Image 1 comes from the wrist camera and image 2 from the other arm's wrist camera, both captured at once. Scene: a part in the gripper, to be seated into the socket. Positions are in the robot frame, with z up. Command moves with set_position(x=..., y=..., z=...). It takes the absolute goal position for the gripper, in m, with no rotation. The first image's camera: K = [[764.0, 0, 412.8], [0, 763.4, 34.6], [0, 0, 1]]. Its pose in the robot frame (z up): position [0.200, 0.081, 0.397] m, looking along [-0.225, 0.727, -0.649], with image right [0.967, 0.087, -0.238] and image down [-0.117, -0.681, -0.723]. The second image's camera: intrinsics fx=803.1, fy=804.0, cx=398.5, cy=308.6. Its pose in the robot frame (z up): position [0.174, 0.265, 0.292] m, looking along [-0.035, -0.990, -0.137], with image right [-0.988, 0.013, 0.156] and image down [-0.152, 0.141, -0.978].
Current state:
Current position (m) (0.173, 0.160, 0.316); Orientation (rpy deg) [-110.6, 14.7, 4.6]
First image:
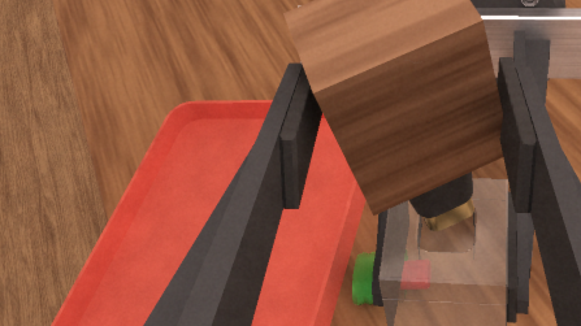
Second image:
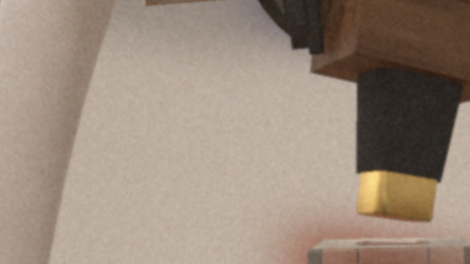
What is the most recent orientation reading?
[-110.6, 14.7, 4.6]
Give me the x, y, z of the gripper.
(0.173, 0.160, 0.316)
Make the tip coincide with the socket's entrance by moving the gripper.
set_position(x=0.173, y=0.158, z=0.313)
